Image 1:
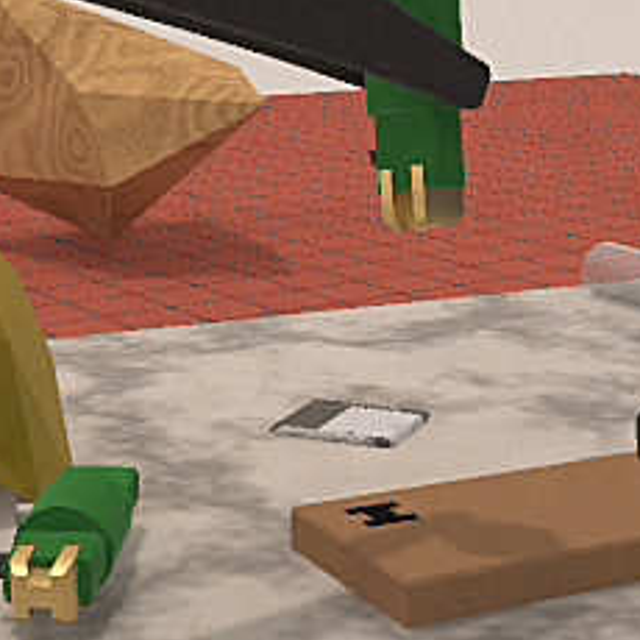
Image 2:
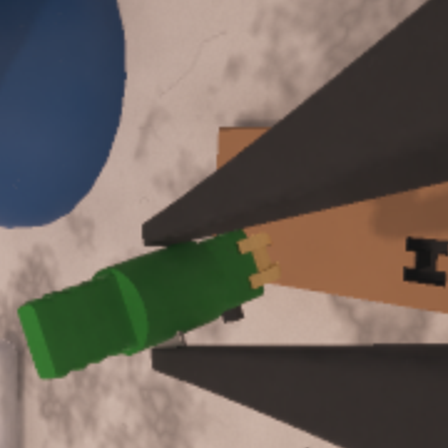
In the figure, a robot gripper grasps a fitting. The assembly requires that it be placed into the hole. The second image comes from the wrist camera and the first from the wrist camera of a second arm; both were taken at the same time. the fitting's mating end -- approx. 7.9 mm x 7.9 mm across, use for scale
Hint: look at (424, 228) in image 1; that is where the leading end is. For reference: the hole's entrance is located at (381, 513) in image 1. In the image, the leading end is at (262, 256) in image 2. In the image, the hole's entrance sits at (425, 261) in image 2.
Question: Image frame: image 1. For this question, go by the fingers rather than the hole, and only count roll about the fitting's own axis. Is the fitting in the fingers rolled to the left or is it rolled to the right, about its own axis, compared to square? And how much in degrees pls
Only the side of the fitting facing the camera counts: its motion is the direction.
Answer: Right, 4.8 degrees
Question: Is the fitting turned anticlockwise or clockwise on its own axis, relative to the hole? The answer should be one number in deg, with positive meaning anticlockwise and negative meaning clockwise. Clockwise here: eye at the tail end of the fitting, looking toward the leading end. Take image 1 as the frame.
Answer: 17.8
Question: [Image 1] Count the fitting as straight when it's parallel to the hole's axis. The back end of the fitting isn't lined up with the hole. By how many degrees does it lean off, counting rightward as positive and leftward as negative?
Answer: -4.9°
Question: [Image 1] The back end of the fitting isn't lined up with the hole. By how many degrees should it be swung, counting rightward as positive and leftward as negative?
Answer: +4.9°
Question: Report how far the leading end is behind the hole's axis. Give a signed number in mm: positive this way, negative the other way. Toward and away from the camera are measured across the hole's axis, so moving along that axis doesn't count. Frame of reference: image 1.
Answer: 0
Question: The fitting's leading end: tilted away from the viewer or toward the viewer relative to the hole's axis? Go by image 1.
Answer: Toward
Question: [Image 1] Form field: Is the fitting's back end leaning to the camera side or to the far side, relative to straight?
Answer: The back end leans 11.6° to the far side.
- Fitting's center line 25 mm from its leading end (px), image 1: (412, 42)
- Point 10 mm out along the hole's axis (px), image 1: (382, 448)
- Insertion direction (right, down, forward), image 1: [-0.01, 0.94, 0.33]
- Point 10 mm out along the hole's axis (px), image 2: (395, 264)
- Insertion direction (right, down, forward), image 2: [0.82, -0.06, 0.57]
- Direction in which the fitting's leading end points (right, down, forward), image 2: [0.82, -0.27, 0.51]
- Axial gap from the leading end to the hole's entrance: 42 mm
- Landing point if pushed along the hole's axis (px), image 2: (403, 246)
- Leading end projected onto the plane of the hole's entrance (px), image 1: (418, 513)
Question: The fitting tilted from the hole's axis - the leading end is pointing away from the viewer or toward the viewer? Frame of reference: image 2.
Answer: Toward
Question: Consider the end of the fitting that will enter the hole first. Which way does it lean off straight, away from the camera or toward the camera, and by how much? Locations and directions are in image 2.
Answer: Toward the camera, 3.7°
